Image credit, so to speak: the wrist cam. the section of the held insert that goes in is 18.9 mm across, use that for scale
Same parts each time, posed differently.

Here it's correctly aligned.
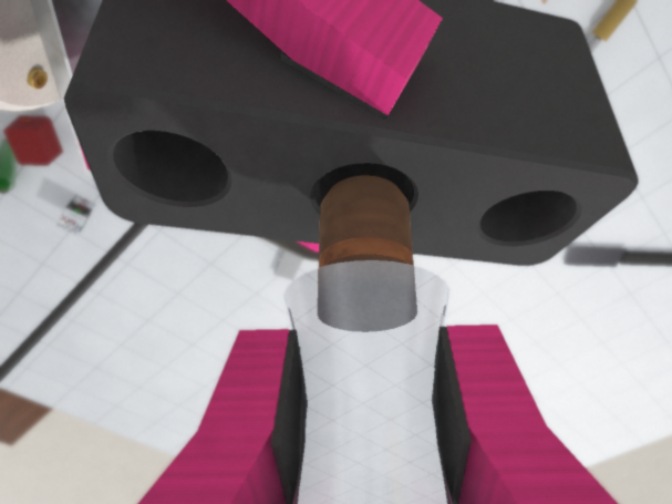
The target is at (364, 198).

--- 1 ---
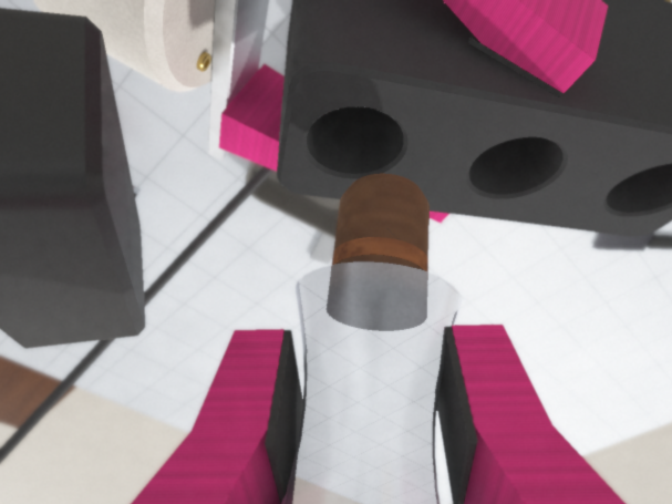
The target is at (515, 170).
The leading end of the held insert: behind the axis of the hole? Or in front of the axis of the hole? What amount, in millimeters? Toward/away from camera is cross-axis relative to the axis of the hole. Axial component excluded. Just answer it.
15.5 mm in front
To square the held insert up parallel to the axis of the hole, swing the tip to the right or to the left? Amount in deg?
6° left
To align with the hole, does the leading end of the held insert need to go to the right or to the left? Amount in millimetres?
29.1 mm right
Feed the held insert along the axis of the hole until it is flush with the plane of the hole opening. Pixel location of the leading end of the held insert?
(382, 151)

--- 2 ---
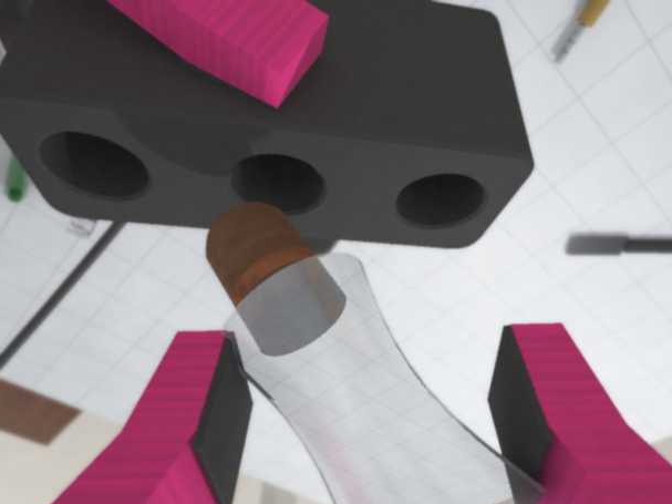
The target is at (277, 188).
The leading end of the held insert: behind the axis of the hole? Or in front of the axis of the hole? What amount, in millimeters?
0.3 mm in front
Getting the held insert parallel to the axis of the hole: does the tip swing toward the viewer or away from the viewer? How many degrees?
14° toward
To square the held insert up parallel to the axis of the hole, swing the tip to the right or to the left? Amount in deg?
31° right
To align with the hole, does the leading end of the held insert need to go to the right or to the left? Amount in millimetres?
6.7 mm right
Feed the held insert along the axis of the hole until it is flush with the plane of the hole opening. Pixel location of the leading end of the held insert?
(247, 183)

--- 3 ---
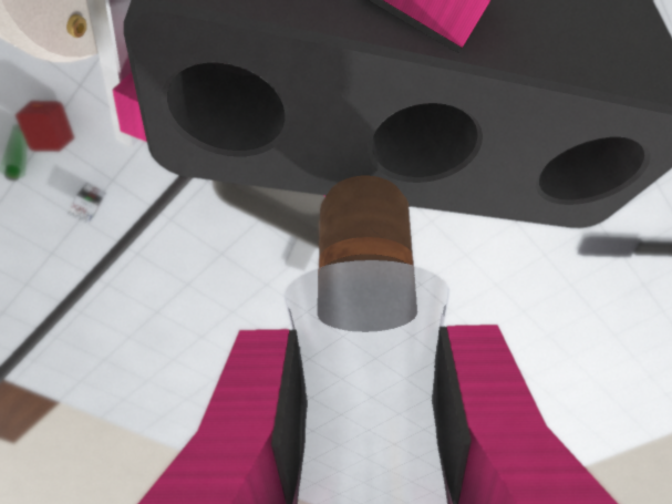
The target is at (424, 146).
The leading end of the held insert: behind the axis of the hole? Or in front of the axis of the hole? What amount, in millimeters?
7.5 mm behind
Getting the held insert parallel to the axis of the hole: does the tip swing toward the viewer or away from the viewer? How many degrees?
0°
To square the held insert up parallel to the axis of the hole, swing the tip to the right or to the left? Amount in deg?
0°
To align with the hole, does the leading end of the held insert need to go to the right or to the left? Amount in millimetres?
13.3 mm right
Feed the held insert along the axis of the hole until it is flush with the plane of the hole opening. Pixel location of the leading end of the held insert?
(363, 175)

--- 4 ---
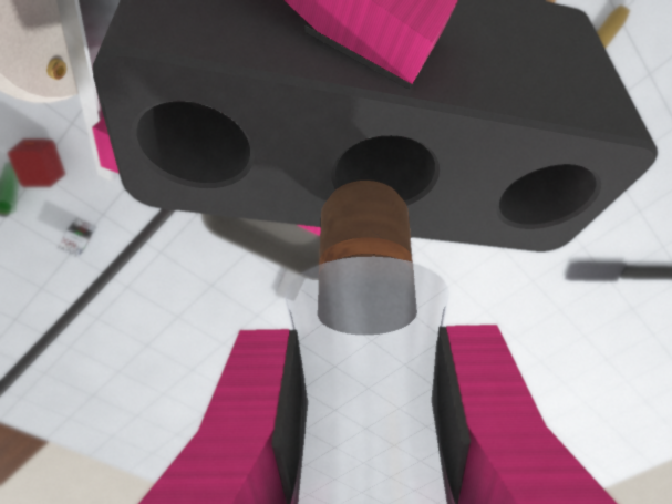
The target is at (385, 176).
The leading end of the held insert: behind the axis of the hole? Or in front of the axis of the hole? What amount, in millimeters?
4.5 mm behind
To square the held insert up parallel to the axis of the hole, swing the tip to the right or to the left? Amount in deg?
1° left
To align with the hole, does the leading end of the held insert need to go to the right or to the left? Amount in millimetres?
5.0 mm right
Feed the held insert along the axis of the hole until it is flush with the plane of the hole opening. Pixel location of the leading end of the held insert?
(363, 192)

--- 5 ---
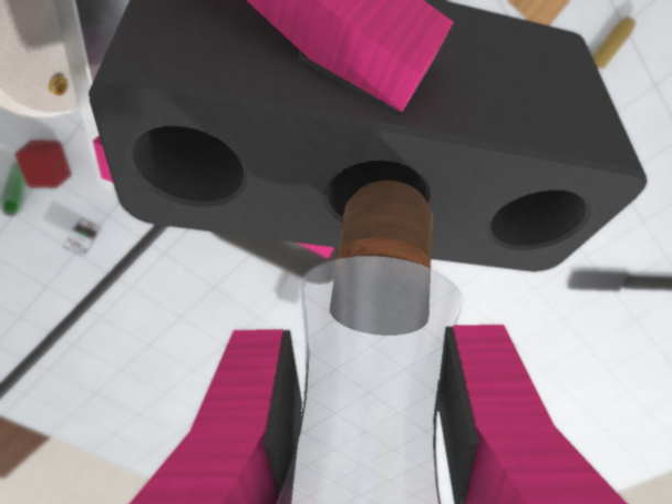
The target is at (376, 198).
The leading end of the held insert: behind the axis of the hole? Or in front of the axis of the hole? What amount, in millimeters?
1.3 mm behind
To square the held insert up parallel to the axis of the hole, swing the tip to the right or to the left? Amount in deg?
7° left
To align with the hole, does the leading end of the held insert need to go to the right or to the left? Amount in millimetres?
2.6 mm left
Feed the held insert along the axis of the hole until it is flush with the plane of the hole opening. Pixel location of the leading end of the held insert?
(388, 201)

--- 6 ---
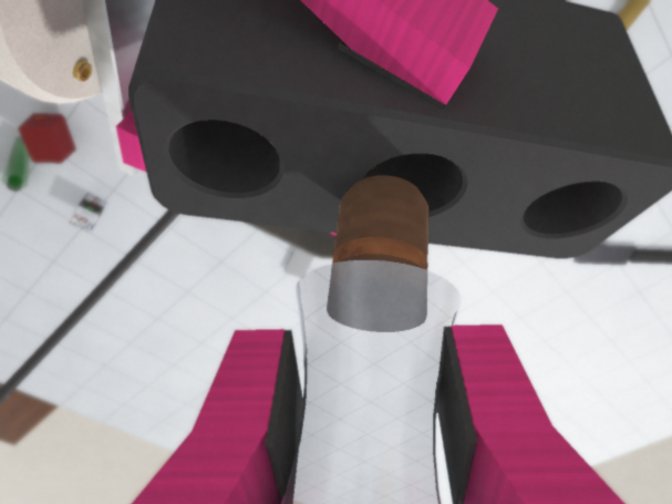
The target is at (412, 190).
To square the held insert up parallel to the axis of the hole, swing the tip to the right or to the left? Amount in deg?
6° left
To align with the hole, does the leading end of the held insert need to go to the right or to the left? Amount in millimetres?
6.2 mm right
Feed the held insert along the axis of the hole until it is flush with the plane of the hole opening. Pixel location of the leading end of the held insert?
(384, 191)
